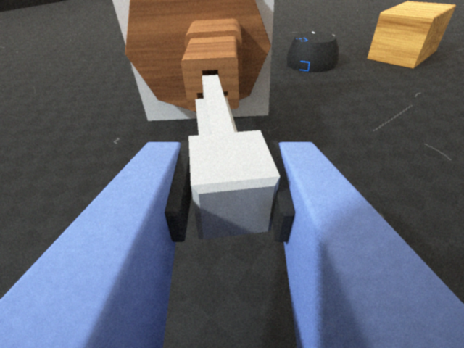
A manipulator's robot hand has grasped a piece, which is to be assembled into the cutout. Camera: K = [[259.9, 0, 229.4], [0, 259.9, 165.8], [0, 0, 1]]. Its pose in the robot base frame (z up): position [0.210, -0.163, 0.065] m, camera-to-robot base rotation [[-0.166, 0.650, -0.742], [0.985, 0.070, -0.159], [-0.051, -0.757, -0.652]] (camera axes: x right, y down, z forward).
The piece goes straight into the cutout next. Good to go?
Not yet. Swing the piece's back end 8° left, pivoting on its leading end. Twist it 3° counterclockwise, as seen from its back end. Then slide it straight in.
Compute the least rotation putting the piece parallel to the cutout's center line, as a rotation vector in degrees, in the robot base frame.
[0, 0, -8]
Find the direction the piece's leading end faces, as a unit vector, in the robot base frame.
[-0.95, -0.31, 0.00]
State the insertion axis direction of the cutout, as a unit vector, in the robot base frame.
[-0.99, -0.17, 0.00]
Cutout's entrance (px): (211, 85)
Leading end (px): (210, 91)
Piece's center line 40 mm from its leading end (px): (228, 177)
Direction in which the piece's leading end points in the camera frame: [-0.14, -0.64, 0.75]
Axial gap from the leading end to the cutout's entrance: 4 mm
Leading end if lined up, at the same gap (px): (210, 91)
